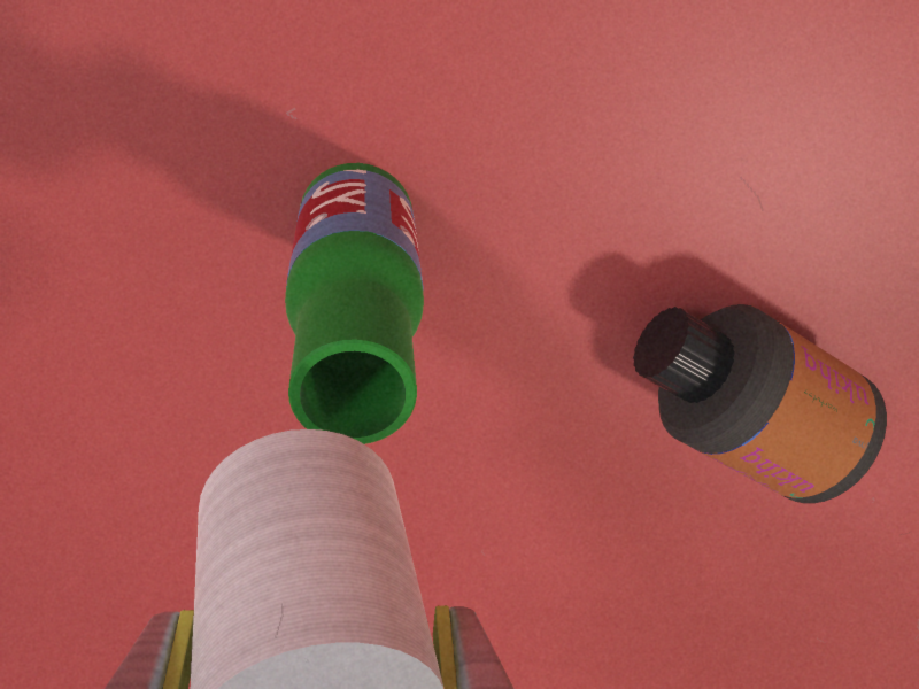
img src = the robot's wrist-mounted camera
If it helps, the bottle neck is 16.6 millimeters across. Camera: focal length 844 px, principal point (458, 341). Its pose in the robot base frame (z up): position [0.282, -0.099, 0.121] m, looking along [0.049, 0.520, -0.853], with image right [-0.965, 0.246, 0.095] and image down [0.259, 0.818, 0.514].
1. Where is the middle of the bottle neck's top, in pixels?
(353, 395)
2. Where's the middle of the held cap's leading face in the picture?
(299, 505)
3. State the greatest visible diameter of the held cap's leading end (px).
197 px
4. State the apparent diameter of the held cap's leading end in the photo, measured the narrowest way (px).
144 px
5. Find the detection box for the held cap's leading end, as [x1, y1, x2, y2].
[199, 427, 394, 574]
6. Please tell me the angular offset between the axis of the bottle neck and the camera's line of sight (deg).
35°
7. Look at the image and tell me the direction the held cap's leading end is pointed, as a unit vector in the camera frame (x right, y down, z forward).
[-0.22, -0.52, 0.83]
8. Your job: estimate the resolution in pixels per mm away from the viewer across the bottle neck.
6.4
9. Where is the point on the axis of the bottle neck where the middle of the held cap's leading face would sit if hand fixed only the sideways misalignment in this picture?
(351, 462)
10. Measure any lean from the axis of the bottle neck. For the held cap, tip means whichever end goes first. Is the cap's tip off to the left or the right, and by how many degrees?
The left, 7°
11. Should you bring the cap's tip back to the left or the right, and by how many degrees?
The right, 7°
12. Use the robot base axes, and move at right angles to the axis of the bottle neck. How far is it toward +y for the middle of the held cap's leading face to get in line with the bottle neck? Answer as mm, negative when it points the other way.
-4
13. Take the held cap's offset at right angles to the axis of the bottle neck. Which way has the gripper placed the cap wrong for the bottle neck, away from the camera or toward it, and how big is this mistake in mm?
Away from the camera, 7 mm.
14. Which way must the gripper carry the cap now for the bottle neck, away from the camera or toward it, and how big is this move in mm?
Toward the camera, 7 mm.
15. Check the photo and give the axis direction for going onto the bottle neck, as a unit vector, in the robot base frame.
[0.00, 0.00, -1.00]
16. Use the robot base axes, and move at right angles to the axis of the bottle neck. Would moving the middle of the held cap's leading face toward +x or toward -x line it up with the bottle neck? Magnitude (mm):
-x, 8 mm
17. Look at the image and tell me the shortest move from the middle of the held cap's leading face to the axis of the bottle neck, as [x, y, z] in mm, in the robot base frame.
[-7.8, -4.2, 0.0]
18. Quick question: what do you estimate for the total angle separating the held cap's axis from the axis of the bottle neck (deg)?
7°
